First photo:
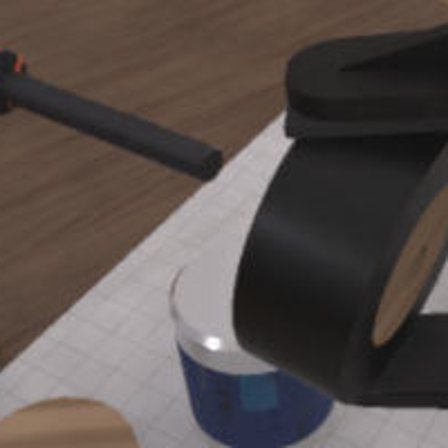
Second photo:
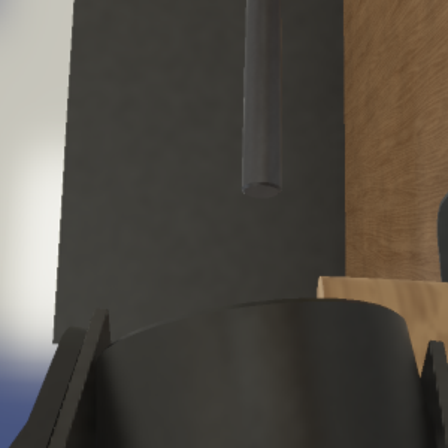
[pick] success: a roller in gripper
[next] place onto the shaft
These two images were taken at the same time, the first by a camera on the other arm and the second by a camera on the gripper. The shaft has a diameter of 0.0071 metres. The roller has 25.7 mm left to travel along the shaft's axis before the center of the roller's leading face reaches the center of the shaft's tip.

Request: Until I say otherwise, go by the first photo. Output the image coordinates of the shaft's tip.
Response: (212, 165)

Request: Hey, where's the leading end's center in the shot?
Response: (313, 216)

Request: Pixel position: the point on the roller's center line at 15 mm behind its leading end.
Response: (391, 253)

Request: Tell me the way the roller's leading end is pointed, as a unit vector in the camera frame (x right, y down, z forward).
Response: [-0.85, -0.42, 0.31]

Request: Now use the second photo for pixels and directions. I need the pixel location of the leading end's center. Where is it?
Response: (251, 346)

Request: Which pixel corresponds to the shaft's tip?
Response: (261, 191)

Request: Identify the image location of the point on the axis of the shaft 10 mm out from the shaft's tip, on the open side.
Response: (260, 247)

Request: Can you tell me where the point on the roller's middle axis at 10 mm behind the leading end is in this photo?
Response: (259, 411)

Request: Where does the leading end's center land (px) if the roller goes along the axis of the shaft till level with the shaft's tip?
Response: (253, 199)

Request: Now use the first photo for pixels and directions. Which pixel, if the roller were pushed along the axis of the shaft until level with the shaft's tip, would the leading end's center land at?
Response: (197, 170)

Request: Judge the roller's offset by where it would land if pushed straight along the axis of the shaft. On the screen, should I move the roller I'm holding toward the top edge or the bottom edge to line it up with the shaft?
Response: top

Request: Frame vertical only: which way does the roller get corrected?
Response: Toward the top

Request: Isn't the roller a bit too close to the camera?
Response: Yes

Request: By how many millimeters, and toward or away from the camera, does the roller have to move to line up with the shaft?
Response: 3.9 mm away from the camera.

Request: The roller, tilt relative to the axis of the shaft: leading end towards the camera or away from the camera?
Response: Towards

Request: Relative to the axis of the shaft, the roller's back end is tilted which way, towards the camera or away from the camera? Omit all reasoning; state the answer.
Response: Away
